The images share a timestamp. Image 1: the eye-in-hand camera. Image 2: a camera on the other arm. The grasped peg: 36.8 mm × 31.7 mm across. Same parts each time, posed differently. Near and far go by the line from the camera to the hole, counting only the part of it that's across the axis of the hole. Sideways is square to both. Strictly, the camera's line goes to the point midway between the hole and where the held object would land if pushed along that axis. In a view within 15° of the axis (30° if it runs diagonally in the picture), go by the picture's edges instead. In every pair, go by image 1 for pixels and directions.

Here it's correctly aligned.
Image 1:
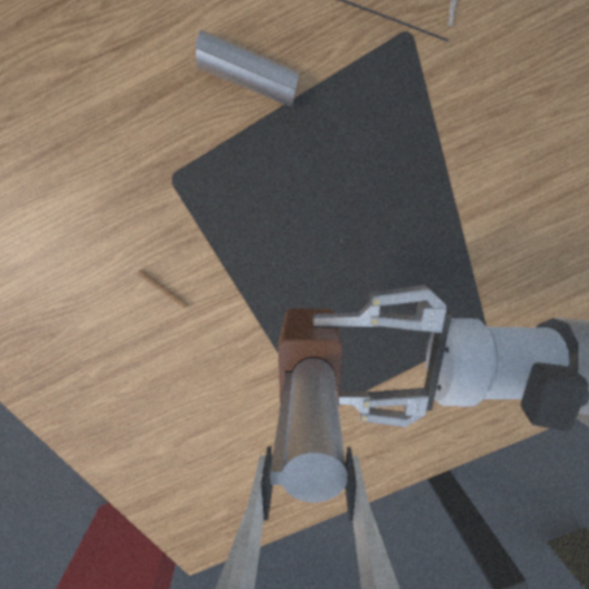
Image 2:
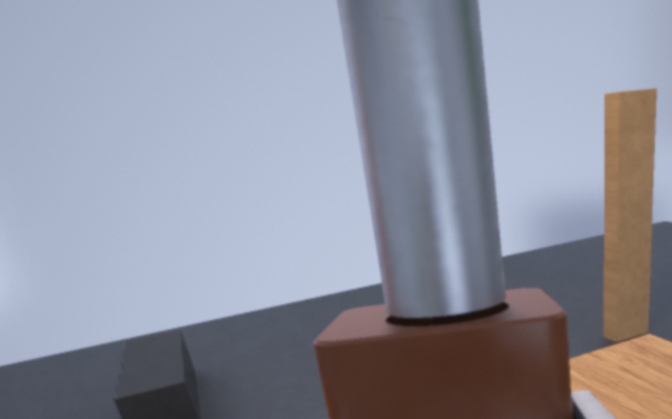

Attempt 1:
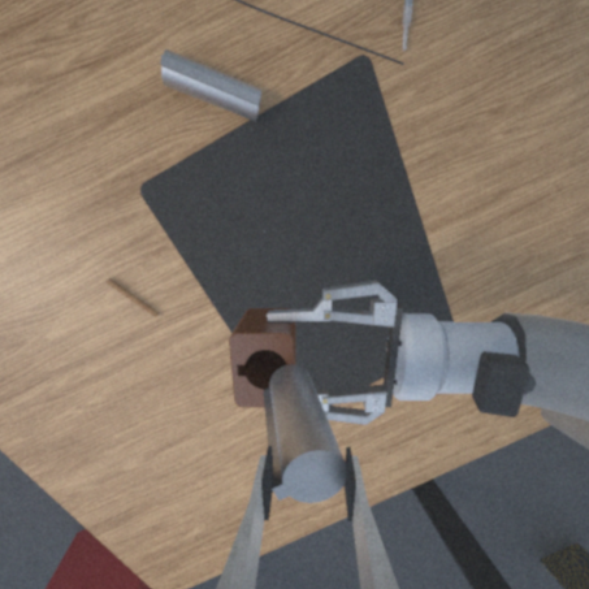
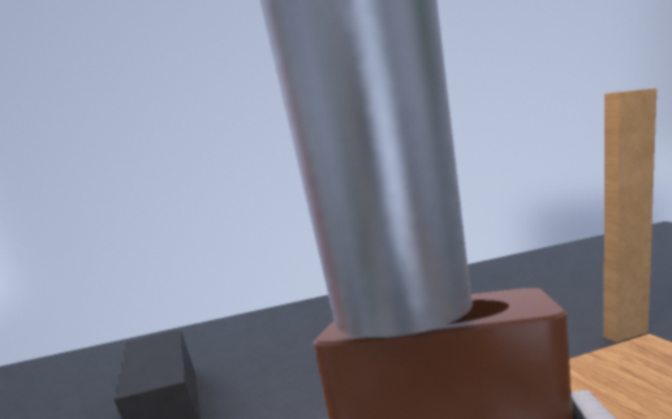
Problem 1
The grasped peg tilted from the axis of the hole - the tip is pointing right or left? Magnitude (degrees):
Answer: 8 deg left
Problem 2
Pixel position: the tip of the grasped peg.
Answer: [290, 384]
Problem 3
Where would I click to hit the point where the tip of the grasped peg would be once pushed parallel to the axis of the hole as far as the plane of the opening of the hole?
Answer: [291, 381]

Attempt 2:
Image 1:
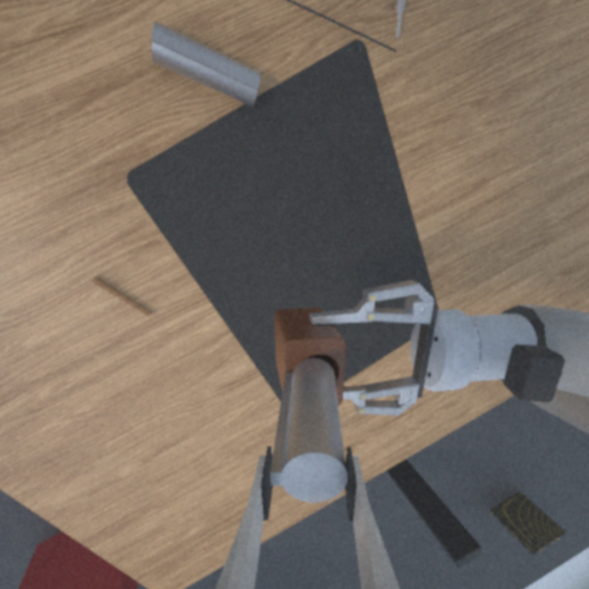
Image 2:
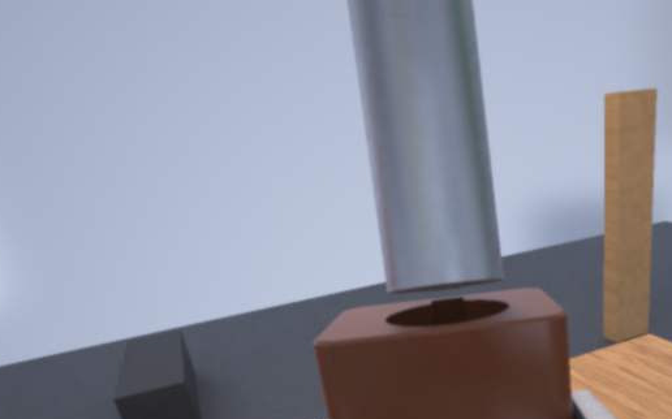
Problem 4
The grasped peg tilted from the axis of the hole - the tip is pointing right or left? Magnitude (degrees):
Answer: 10 deg right
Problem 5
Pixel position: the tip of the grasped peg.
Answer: [313, 377]
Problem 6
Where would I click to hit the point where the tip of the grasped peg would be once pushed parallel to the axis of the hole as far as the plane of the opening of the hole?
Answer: [311, 374]

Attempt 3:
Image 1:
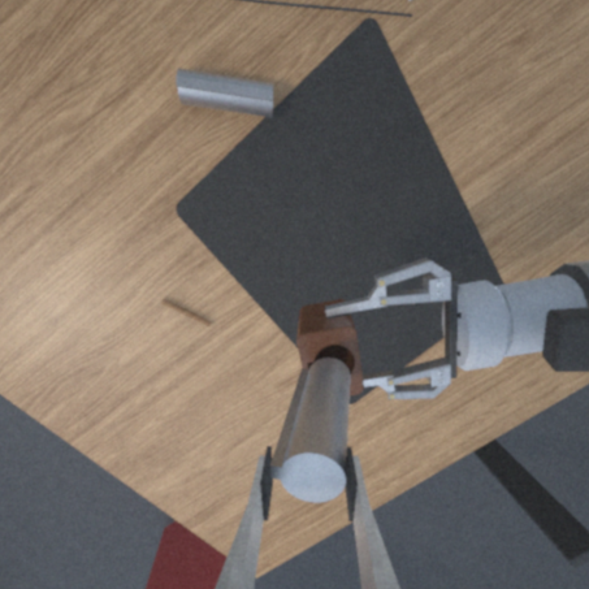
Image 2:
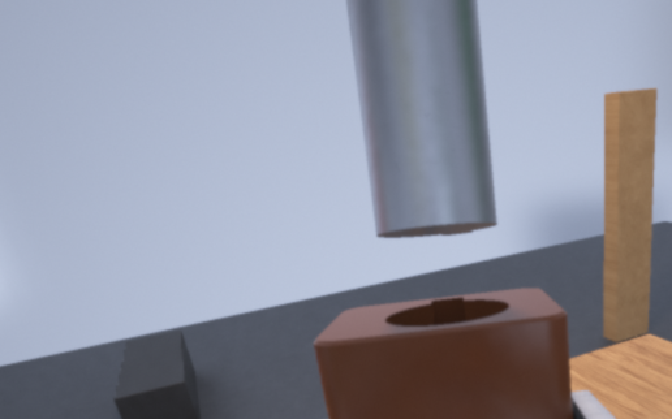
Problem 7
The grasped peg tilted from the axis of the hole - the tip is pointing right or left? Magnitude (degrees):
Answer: 7 deg right
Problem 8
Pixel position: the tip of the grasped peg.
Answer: [329, 377]
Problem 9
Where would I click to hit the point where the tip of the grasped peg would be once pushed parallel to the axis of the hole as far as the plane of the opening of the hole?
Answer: [327, 365]
